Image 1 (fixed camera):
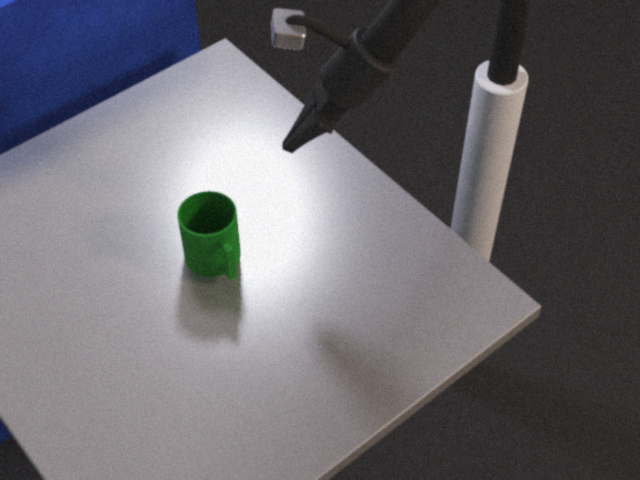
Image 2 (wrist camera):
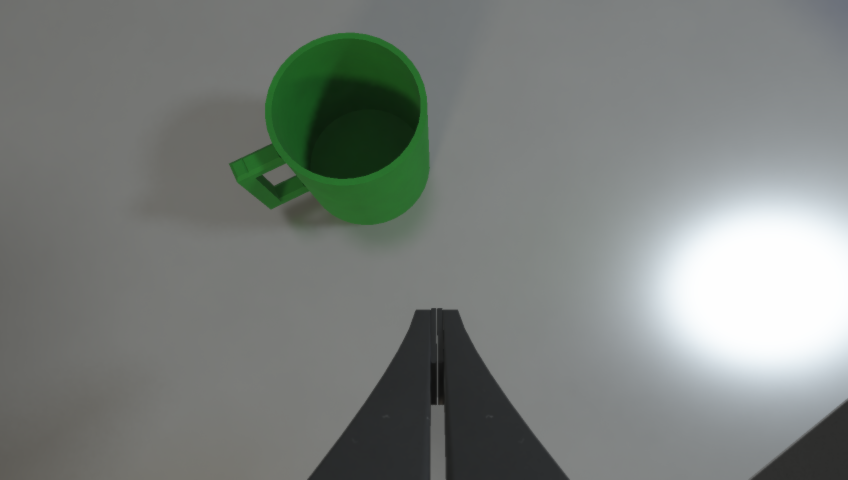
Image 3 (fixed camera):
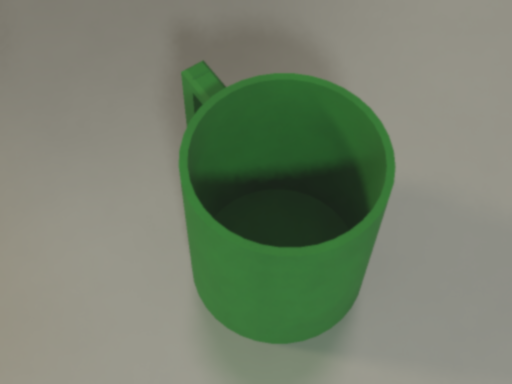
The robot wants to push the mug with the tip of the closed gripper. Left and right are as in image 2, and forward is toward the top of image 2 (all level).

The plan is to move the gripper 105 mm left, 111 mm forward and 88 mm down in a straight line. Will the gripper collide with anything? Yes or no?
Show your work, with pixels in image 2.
Path of the gripper's tip: (436, 328) to (246, 129)
Height above the table: 169 mm to 81 mm
After 145 mm, a finger hits the mug at (282, 157).
Answer: Yes
